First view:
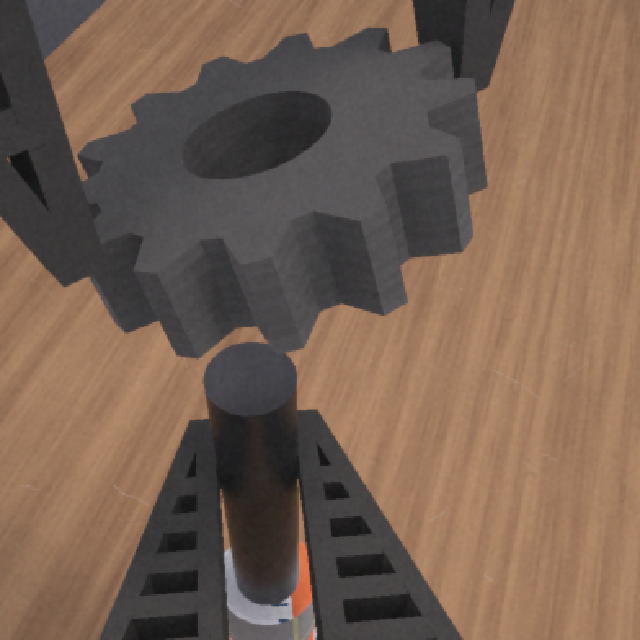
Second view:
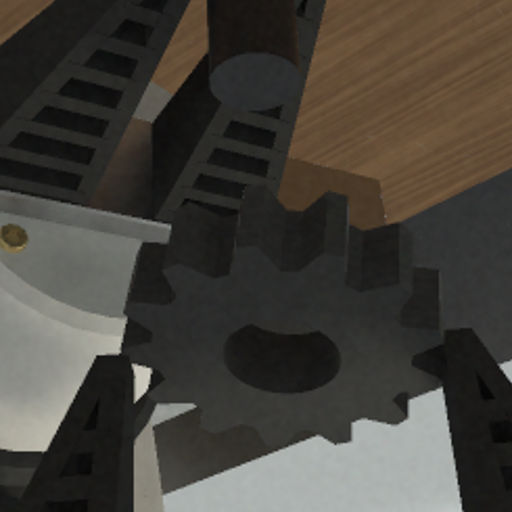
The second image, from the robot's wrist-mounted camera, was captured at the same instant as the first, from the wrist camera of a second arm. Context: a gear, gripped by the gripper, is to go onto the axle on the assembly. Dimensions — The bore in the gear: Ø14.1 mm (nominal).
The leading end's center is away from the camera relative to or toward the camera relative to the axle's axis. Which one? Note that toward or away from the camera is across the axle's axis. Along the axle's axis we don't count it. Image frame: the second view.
Away

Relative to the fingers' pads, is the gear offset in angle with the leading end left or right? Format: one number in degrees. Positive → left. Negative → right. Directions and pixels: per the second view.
-8

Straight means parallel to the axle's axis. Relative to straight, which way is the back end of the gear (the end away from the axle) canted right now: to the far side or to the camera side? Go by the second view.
Camera side

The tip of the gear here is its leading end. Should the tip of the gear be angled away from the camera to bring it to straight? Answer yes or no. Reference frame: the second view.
no

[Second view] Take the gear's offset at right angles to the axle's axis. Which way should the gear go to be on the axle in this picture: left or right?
left

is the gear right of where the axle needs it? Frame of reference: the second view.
yes

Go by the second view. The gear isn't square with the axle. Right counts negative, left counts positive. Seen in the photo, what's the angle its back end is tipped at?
8°

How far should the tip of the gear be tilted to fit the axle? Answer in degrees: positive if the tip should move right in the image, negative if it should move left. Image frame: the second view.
-8°
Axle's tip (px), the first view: [250, 377]
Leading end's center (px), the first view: [283, 218]
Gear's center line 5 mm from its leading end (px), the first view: [268, 174]
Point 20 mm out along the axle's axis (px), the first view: [240, 265]
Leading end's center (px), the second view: [287, 298]
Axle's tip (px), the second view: [255, 82]
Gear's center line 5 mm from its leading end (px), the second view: [284, 330]
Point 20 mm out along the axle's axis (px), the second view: [263, 214]
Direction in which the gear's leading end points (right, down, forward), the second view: [0.06, -0.77, 0.64]
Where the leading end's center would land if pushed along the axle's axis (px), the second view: [274, 106]
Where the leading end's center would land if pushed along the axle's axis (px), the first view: [288, 396]
